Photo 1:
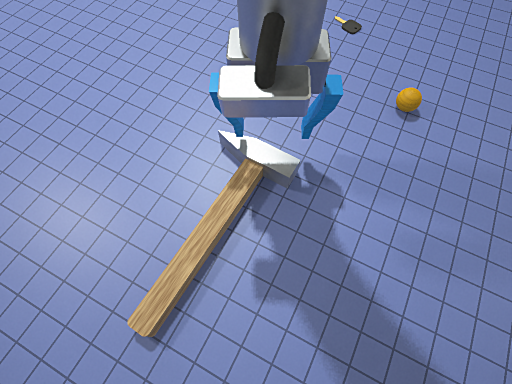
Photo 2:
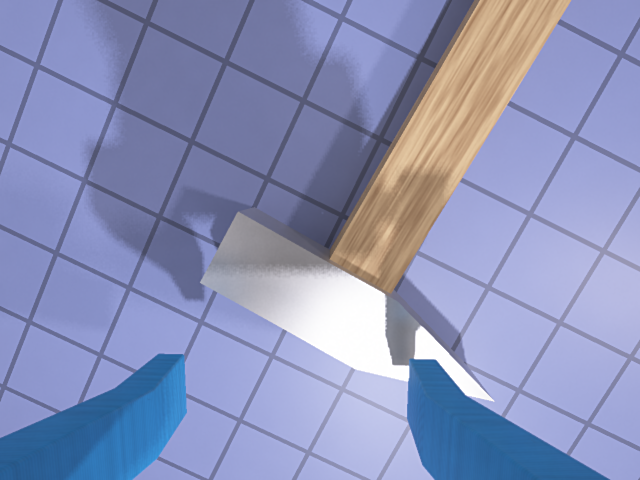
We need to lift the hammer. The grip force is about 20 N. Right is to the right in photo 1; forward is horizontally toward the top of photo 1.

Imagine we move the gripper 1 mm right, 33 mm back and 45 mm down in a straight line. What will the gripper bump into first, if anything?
The hammer
